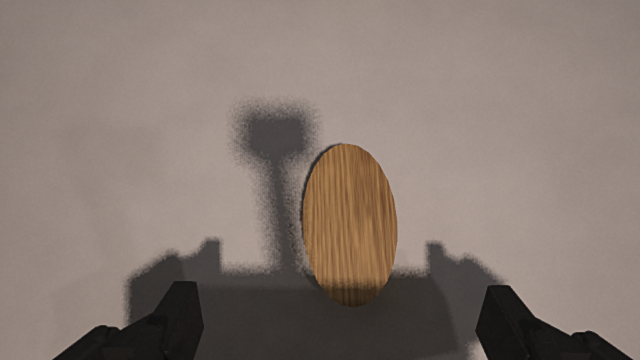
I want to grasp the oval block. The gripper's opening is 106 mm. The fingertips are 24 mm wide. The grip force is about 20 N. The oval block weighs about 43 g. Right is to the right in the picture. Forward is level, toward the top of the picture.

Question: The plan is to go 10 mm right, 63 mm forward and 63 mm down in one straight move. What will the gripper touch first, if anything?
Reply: The table
